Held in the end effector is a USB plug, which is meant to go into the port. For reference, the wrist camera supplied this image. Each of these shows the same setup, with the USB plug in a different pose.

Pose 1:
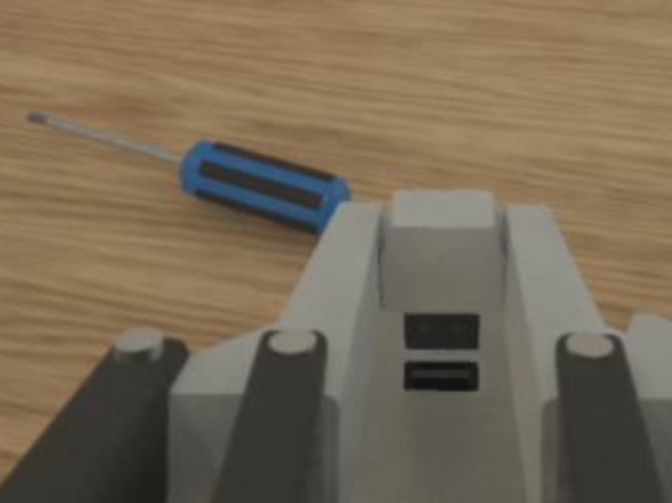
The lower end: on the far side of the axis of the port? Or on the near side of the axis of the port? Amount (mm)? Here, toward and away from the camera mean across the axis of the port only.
0.0 mm

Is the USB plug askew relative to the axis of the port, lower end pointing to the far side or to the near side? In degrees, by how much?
0°

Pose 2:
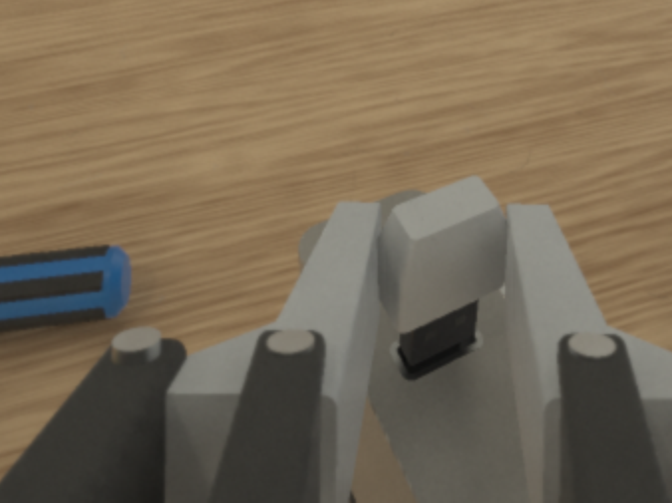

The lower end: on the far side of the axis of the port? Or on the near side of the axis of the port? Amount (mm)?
near side, 0.3 mm

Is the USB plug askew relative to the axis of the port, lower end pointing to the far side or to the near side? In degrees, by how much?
0°

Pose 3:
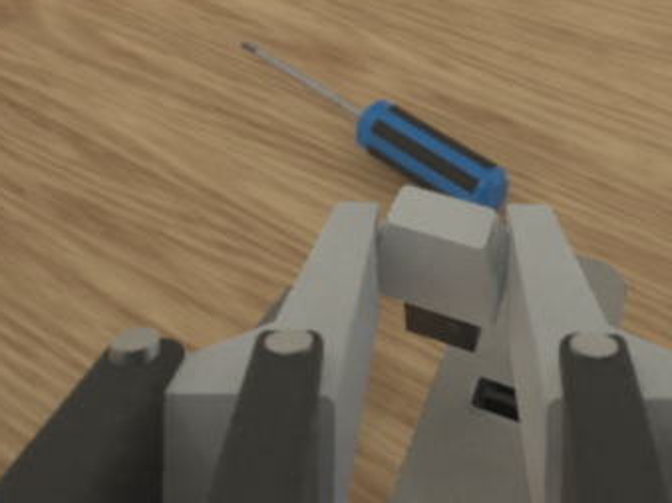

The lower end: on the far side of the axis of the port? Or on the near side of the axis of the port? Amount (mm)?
far side, 4.4 mm

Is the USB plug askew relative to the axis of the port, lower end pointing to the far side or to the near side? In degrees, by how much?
far side, 4°

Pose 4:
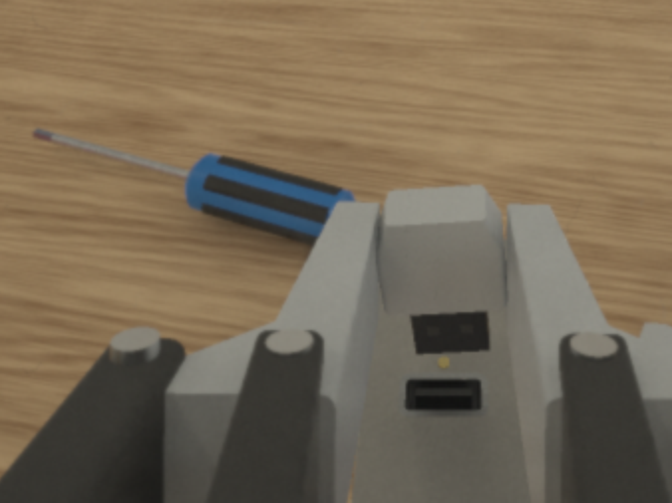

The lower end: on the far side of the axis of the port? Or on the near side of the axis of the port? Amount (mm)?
far side, 1.8 mm

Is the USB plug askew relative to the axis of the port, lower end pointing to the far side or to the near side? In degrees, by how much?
near side, 2°

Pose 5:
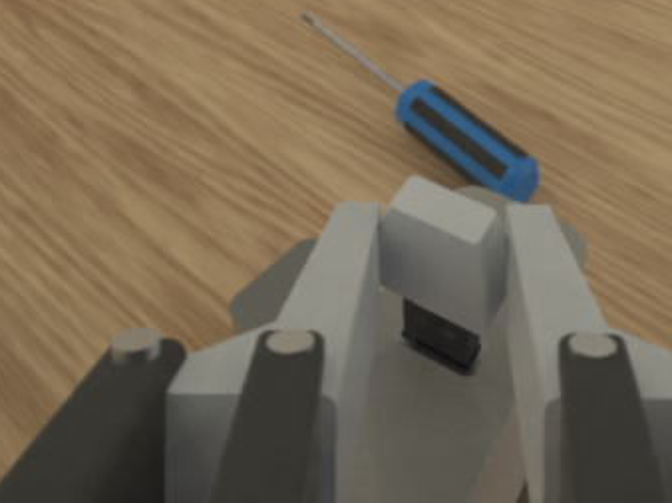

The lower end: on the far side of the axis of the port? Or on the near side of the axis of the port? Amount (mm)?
far side, 0.1 mm

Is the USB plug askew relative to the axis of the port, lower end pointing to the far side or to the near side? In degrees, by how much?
0°

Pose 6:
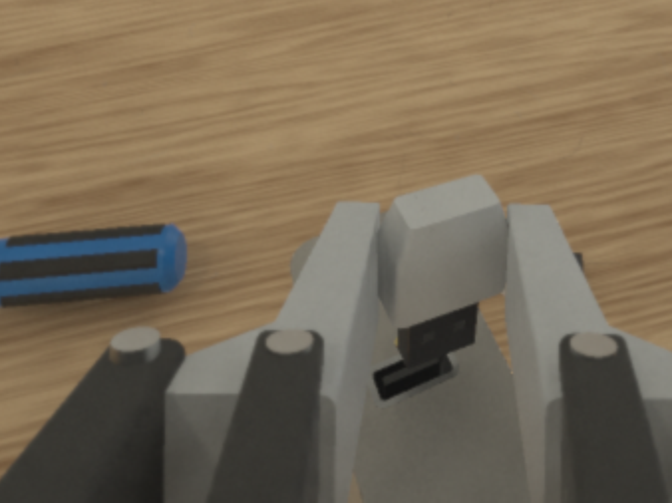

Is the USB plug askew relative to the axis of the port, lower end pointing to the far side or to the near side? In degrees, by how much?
near side, 7°

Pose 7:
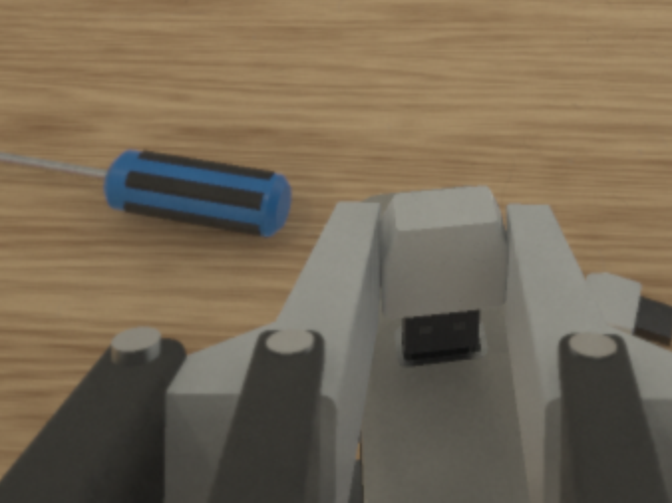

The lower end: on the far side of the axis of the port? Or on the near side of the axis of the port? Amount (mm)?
near side, 0.2 mm

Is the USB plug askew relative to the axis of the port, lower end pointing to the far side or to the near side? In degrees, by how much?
0°
